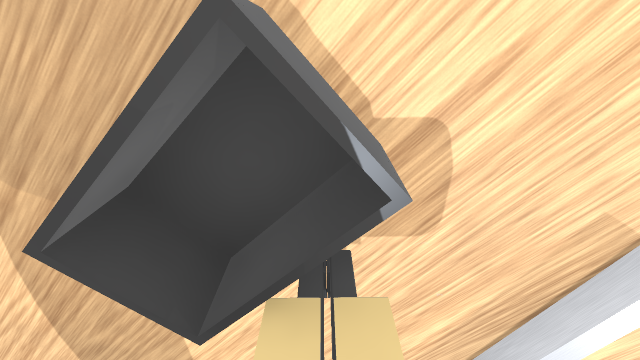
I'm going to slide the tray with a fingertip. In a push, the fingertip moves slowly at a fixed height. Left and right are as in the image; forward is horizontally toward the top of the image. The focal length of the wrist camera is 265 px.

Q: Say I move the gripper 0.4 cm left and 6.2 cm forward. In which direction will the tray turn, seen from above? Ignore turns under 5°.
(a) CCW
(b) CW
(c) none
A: a

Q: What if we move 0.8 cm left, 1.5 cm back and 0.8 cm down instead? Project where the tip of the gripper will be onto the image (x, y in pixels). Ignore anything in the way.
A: (311, 271)

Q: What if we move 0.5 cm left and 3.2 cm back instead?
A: (316, 304)
